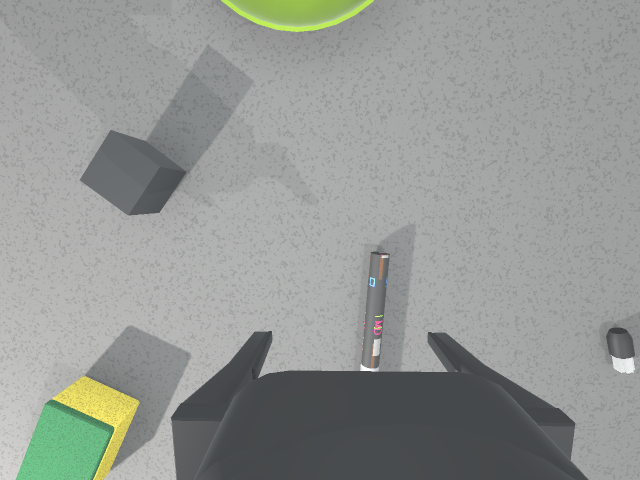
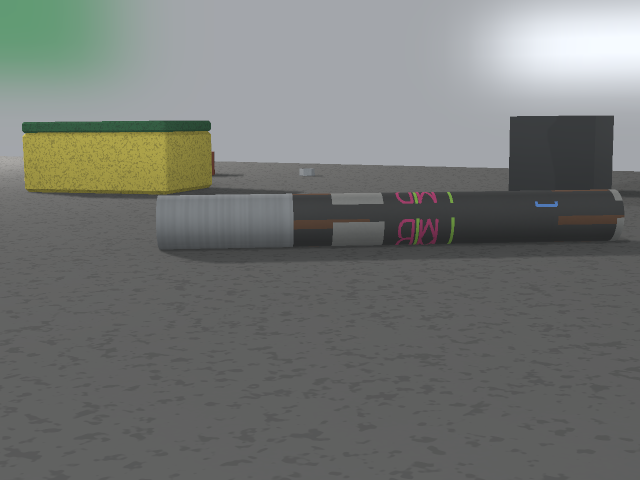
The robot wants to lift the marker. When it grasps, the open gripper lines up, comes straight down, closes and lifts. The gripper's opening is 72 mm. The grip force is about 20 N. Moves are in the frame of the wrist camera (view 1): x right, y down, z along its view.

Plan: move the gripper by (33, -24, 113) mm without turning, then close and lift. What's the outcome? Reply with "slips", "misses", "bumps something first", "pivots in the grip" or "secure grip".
secure grip

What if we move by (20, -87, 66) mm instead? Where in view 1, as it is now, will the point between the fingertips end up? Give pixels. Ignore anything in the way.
(369, 179)

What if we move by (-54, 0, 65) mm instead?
(260, 305)

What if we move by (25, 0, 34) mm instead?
(385, 317)

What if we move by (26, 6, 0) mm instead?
(404, 349)
